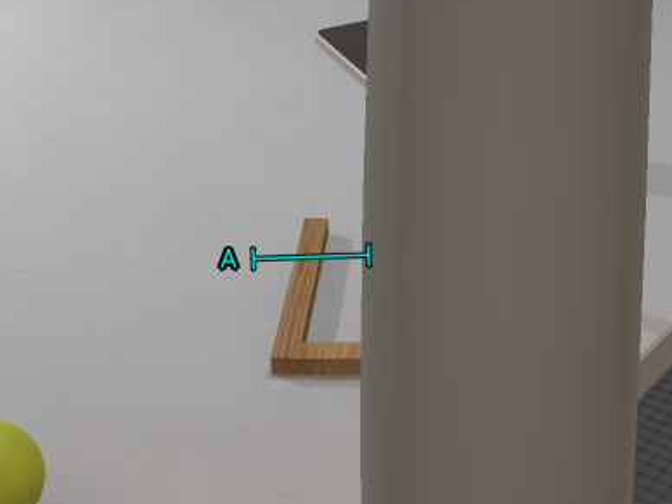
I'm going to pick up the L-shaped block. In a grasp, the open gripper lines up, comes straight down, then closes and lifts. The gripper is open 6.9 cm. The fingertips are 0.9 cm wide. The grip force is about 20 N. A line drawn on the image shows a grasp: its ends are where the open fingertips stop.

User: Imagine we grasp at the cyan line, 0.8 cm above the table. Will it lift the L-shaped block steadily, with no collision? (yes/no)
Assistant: yes
